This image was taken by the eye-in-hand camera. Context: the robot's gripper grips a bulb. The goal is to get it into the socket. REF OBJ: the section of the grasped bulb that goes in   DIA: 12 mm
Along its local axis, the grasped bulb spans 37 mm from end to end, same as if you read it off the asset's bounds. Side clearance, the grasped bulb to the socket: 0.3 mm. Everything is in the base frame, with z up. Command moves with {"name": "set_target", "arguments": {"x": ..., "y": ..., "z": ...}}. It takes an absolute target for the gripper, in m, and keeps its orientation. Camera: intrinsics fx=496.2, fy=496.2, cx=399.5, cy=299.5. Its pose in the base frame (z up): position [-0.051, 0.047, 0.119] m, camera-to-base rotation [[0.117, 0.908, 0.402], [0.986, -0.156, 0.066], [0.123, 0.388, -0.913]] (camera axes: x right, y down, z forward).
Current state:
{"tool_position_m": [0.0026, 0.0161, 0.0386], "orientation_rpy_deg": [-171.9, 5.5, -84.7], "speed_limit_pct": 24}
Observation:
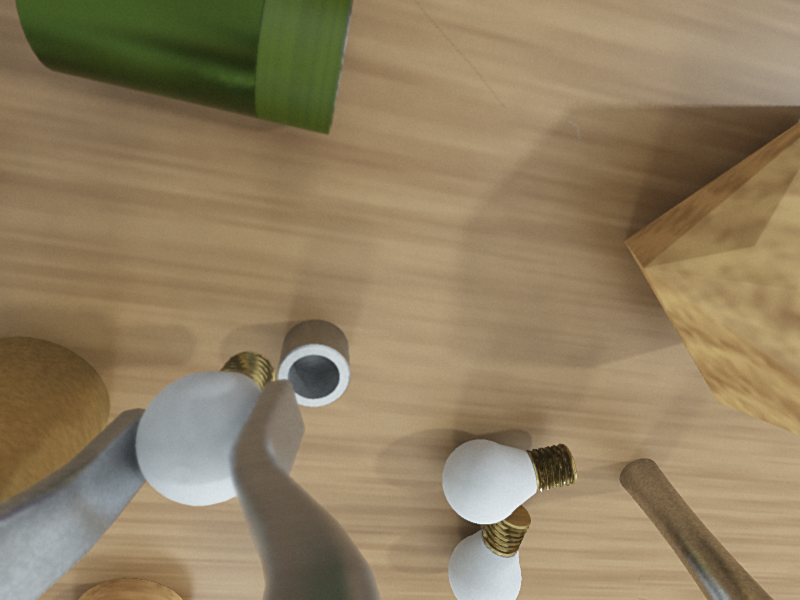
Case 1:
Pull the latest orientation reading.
[-171.9, 5.5, -84.7]
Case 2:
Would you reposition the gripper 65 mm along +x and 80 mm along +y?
{"name": "set_target", "arguments": {"x": 0.0676, "y": 0.0961, "z": 0.0386}}
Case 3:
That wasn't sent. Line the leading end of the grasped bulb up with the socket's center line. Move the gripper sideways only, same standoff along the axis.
{"name": "set_target", "arguments": {"x": 0.0084, "y": 0.0294, "z": 0.0386}}
